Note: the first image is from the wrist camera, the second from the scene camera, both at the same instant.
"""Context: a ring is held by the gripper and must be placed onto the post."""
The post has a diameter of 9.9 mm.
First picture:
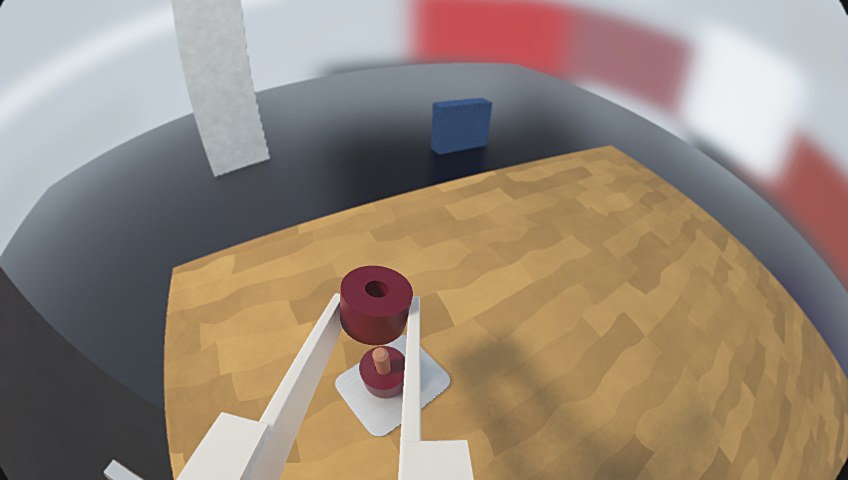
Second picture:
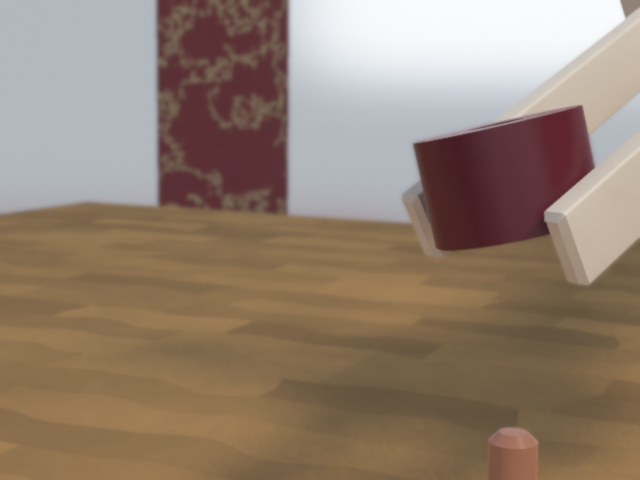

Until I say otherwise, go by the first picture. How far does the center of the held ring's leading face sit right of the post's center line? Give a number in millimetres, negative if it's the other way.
0.3
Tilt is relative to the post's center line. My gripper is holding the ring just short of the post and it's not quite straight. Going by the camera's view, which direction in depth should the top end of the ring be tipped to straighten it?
Toward the camera
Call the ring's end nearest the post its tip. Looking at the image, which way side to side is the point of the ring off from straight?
Left
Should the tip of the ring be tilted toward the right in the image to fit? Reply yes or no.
yes
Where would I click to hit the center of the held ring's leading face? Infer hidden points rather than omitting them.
[373, 318]
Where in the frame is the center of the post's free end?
[380, 353]
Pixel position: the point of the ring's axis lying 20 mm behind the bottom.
[376, 290]
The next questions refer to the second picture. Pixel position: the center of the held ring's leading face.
[519, 230]
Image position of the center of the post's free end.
[513, 431]
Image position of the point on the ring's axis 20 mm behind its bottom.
[497, 130]
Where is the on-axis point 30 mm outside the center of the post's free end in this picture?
[518, 283]
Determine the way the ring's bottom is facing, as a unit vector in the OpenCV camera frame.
[0.22, 0.97, 0.09]
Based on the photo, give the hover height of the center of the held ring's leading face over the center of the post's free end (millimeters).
40.5 mm
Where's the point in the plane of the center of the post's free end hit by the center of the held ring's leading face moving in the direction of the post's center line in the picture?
[512, 431]
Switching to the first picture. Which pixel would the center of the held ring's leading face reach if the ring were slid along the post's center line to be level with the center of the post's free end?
[380, 353]
